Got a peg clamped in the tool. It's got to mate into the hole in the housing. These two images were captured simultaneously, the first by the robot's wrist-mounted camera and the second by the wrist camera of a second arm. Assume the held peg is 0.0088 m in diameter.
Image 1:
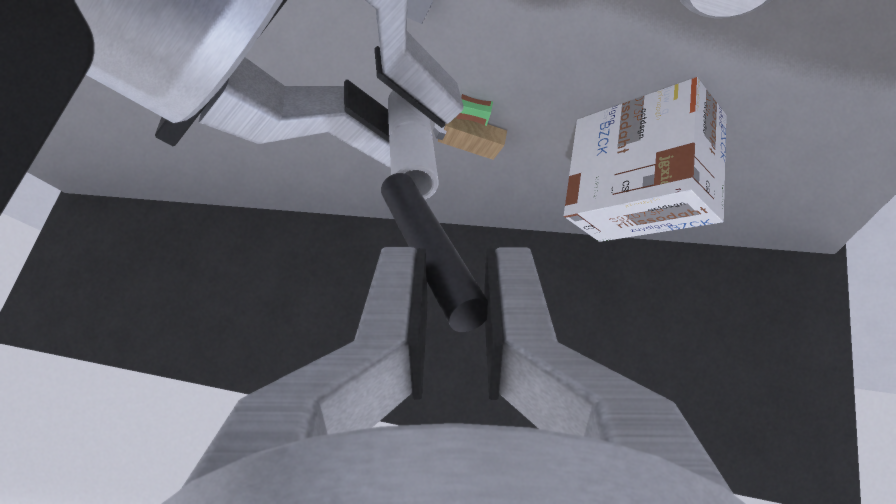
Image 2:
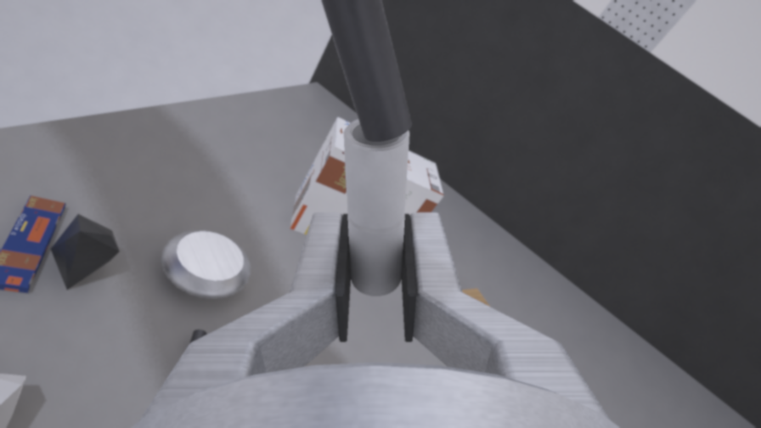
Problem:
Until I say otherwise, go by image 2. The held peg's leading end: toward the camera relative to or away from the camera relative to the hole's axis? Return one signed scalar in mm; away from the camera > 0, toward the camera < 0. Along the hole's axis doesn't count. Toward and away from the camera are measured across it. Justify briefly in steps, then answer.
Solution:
Image 2: tip at (387, 129), hole at (376, 131)
Image 1: tip at (397, 187), hole at (415, 184)
Let g be the gap along the axis, d the offset away from image 2's camera, and s the offset to the right in image 2
s ≈ 2.0 mm
In image 2 it looks 0.3 mm out along the axis: 0.86 g + 0.51 d - 0.01 s = 0.3
In image 1 it looks -4.6 mm across the axis (right is positive): 0.67 d - 0.74 s = -4.6
Solving: g = 3.1 mm, d = -4.7 mm
Final answer: -4.7
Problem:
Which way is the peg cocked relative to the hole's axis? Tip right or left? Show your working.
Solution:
Tip at (387, 129)
20 mm back along its center line: (354, 12)
If it were straight, that would be at (390, 11)
The difference has a component of 35.5 px left
At about 6.66 px/mm, that's 35.5 / 6.66 = 5.3 mm
Its tail end leans asin(5.3 / 20) = 15° that way, so its tip points right
Final answer: Right
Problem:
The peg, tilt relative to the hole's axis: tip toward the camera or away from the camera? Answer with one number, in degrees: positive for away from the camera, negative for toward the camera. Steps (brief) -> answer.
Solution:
If it were straight, the peg would be seen about 59° from end-on
It's seen about 66° from end-on
Its tail end leans 66 - 59 = 7° away from the camera, so its tip points toward the camera
Final answer: -7
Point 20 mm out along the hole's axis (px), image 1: (420, 238)
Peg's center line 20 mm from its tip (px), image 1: (422, 232)
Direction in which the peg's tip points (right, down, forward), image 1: [-0.36, -0.59, 0.72]
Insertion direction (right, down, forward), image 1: [-0.10, -0.72, 0.69]
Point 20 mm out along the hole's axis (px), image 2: (376, 22)
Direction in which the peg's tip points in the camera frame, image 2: [0.26, 0.79, 0.55]
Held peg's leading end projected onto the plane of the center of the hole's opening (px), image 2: (387, 144)
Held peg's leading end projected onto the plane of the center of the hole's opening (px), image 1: (396, 180)
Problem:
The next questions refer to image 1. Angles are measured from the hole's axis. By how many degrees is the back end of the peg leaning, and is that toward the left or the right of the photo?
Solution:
15°, toward the right.
